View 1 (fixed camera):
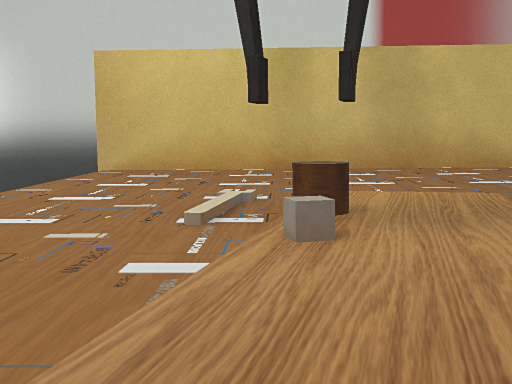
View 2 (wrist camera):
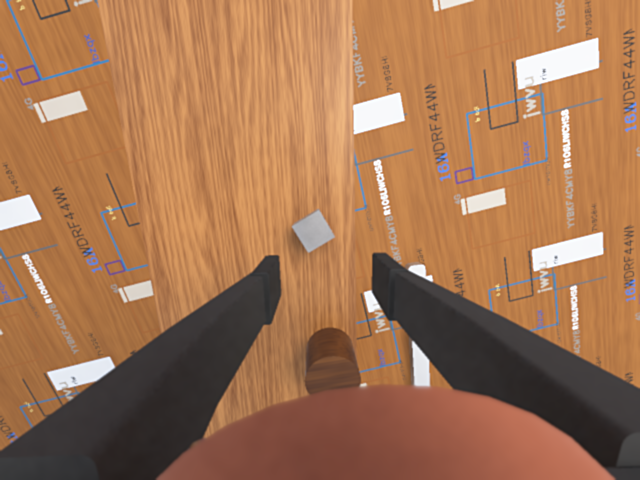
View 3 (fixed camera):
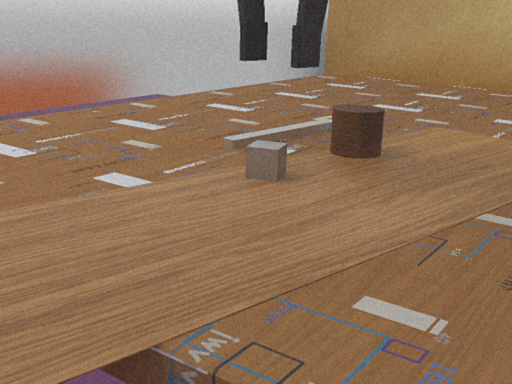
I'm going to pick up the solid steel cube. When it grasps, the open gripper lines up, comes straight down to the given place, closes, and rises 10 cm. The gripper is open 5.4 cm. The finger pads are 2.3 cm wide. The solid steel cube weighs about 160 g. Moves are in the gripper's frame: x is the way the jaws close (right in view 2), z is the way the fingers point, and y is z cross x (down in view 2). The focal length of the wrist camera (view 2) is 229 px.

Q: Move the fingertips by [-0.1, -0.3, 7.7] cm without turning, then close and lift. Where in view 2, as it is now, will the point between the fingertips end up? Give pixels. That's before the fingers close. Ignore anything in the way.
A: [320, 243]

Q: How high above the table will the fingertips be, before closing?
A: 1.6 cm

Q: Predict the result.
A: It's held firmly, and lifts cleanly.
